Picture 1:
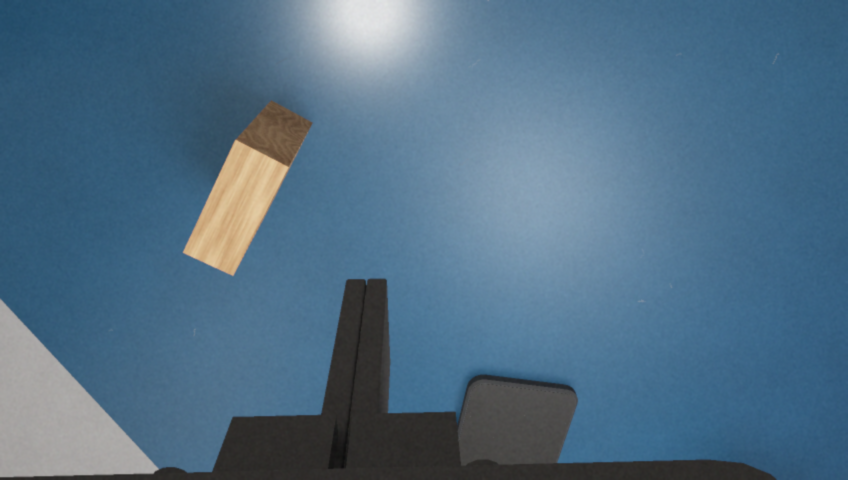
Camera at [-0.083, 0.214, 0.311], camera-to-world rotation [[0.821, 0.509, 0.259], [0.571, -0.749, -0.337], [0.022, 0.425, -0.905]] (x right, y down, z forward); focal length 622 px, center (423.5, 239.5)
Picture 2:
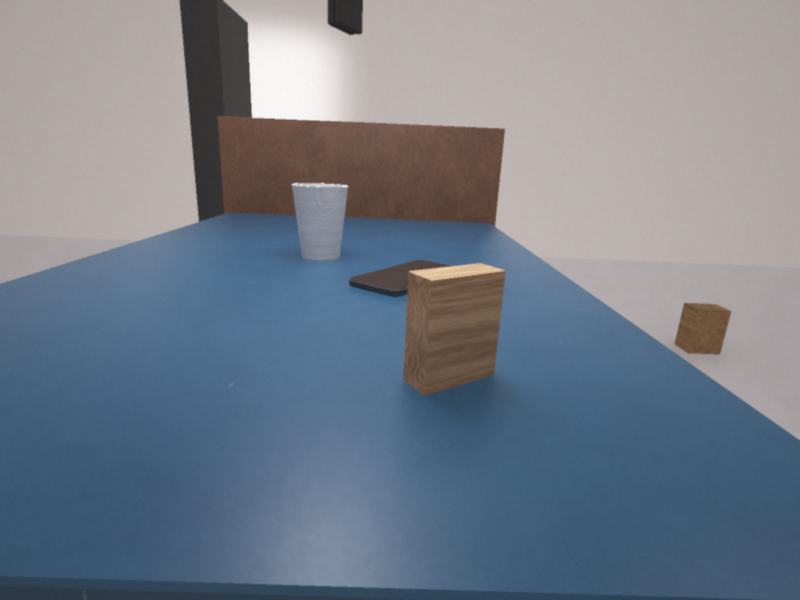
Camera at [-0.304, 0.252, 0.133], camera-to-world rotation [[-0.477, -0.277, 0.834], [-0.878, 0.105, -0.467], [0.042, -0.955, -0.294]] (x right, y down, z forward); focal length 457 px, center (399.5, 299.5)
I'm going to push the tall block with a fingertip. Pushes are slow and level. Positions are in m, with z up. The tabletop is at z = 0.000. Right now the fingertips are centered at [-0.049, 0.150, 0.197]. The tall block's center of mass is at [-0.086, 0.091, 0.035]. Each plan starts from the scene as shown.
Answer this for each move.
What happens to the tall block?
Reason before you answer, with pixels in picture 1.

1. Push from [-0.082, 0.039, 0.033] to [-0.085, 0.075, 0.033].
Center of mass: [253, 182]
Path: [213, 266] to [241, 209]
The line of the push goes through the center of mass.
That leaves almost no lever to turn it.
Answer: It slides along with almost no turn.

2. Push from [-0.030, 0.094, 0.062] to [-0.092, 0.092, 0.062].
Center of mass: [253, 182]
Path: [355, 264] to [226, 195]
The push is 0.062 m up, and the edge of the base is 0.011 m past the center of mass.
Tipping takes table friction over about 0.2, and most tables have more.
Answer: It starts to tip over.

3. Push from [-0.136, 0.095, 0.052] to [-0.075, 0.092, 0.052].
Center of mass: [253, 182]
Path: [143, 126] to [266, 207]
The push is 0.052 m up, and the edge of the base is 0.012 m past the center of mass.
Tipping takes table friction over about 0.2, and most tables have more.
Answer: It starts to tip over.
